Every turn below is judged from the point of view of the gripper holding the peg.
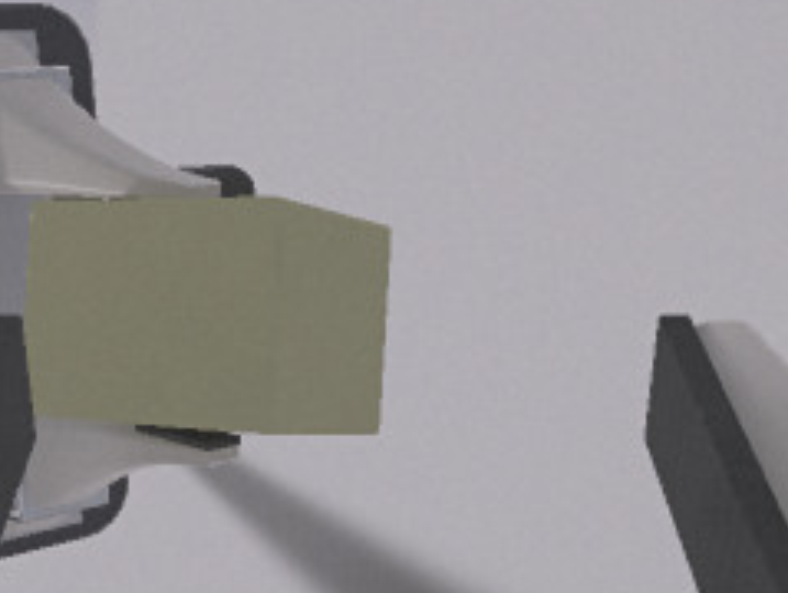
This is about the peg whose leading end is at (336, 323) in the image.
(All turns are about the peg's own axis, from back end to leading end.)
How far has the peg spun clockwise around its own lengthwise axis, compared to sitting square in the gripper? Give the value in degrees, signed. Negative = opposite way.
-13
